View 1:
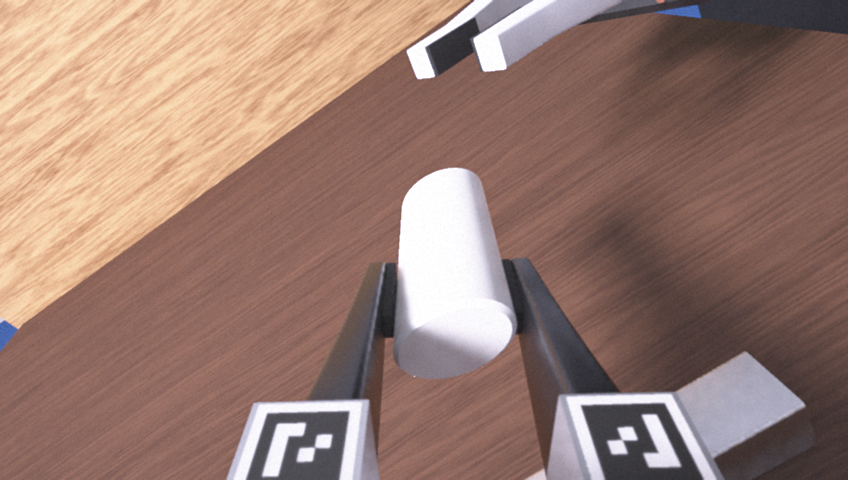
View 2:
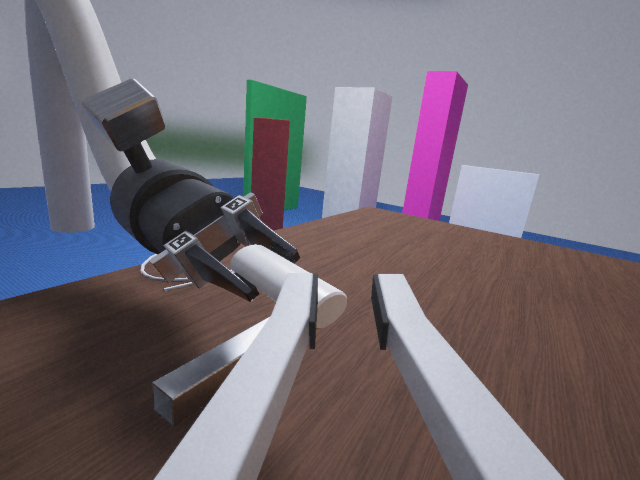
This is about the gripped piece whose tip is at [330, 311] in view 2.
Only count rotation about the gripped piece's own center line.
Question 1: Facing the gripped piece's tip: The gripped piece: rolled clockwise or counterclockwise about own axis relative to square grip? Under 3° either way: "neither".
Clockwise
